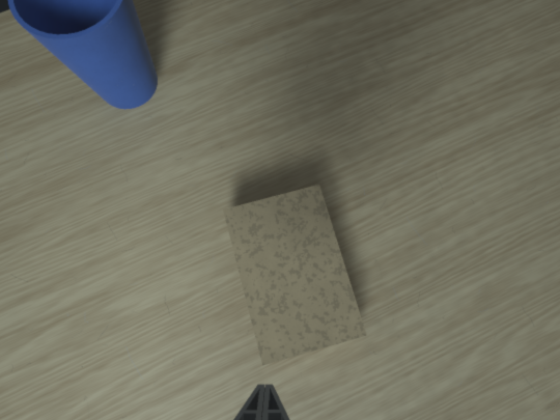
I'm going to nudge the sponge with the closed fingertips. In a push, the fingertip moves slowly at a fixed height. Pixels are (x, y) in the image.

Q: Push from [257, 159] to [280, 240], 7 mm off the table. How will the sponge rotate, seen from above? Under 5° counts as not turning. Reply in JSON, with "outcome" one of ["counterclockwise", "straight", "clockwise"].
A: {"outcome": "straight"}

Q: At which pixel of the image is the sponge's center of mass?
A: [291, 273]

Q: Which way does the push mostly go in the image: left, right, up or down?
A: down
